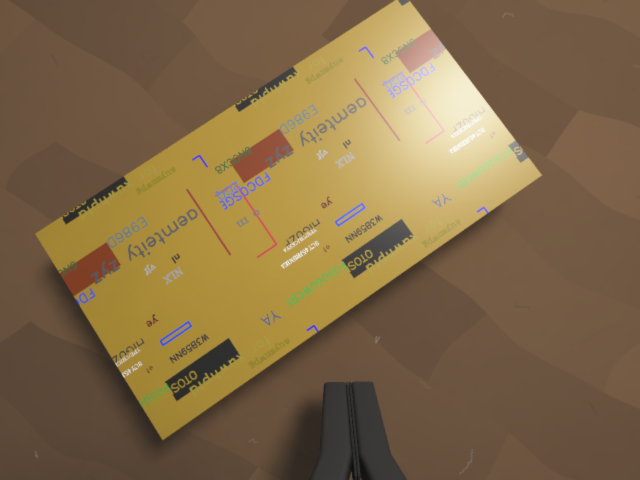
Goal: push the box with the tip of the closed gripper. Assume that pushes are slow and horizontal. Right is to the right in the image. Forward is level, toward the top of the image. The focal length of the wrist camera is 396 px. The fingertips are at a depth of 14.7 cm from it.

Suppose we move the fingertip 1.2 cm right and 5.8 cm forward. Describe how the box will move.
It slides, and turns counterclockwise by about 15° (seen from above).

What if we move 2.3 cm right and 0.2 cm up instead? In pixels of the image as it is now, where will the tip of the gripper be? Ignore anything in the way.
(411, 393)
